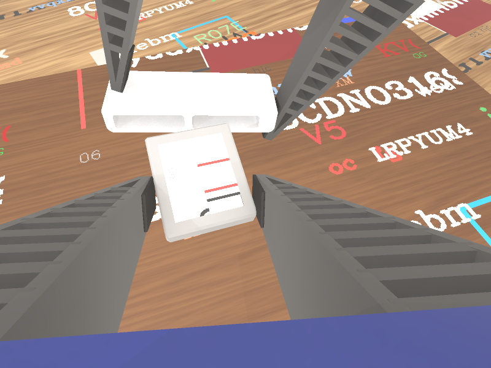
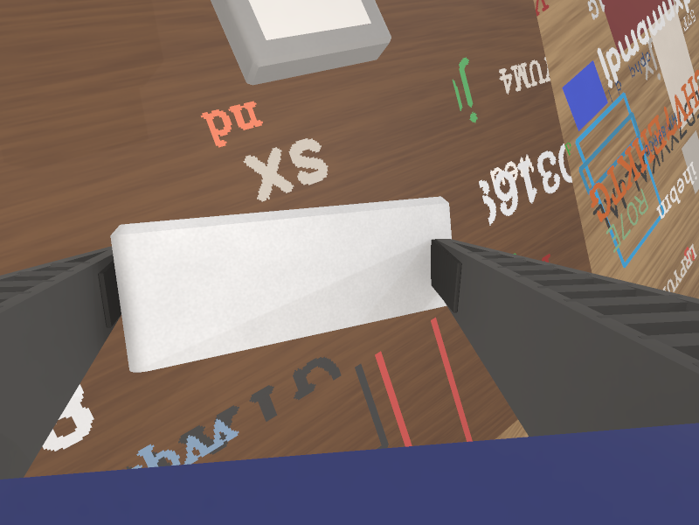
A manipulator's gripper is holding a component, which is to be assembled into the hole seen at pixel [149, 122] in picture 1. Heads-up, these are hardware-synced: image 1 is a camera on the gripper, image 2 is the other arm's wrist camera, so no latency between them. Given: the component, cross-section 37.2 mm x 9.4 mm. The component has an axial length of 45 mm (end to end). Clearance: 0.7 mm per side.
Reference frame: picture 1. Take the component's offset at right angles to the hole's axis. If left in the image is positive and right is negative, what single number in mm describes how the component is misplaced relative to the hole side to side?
-18.8 mm
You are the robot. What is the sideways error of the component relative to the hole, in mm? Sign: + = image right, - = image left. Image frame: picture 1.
+18.8 mm
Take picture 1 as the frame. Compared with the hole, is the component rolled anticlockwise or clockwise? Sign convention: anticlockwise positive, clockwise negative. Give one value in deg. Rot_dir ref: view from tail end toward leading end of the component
0
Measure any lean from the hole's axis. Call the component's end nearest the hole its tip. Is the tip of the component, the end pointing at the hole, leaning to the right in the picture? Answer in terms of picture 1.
No
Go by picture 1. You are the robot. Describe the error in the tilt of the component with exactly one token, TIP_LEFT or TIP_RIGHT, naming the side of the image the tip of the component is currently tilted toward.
TIP_LEFT
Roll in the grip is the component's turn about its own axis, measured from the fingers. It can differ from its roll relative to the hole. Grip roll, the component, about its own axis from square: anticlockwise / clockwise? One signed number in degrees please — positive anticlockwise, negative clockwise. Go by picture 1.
-2
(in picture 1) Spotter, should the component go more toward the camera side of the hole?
No
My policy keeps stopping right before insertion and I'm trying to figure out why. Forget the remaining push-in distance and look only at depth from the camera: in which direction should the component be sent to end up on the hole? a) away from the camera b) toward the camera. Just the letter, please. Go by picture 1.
a
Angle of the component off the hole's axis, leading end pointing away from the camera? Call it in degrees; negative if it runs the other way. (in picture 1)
-13
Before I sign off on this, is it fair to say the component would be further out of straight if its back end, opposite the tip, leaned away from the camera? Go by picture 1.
Yes
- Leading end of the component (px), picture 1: [187, 134]
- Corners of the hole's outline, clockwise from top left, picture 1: [111, 114], [184, 115], [185, 129], [116, 129]
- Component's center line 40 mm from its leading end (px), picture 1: [210, 217]
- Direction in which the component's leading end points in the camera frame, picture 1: [-0.29, -0.89, 0.34]
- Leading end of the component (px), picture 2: [323, 63]
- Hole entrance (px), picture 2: [371, 202]
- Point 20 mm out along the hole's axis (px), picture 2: [365, 137]
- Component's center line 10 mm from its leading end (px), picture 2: [306, 25]
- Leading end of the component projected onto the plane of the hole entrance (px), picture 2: [337, 204]
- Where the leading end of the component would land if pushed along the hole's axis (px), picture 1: [188, 88]
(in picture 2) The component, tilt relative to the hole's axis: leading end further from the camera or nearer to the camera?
Nearer
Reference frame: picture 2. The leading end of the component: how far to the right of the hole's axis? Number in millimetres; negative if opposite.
-9.2
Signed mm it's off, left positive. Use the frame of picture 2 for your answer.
9.2 mm
